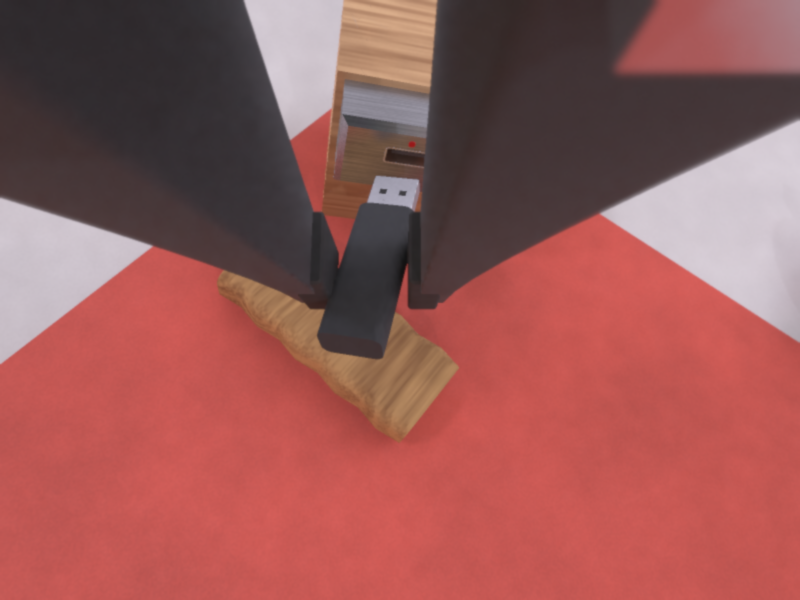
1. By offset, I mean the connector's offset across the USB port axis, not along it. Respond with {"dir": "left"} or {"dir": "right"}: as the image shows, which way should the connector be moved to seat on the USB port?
{"dir": "right"}

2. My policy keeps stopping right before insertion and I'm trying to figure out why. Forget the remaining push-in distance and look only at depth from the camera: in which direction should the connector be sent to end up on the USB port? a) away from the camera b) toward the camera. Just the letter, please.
a

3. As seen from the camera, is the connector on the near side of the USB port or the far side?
near

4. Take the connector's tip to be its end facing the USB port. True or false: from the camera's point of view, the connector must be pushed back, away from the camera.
True

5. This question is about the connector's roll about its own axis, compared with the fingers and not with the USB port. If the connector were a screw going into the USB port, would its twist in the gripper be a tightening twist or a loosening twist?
It would be a loosening twist of 4 degrees.

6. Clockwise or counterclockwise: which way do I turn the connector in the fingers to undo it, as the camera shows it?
clockwise

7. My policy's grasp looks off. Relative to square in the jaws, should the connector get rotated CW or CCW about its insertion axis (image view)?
CW

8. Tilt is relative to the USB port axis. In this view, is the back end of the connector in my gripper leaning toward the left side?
Yes

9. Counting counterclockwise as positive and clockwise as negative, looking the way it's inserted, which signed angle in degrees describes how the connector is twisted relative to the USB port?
16°

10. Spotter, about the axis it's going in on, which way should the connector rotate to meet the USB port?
Clockwise

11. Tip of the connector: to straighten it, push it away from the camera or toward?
Toward

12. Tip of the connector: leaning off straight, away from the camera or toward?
Away
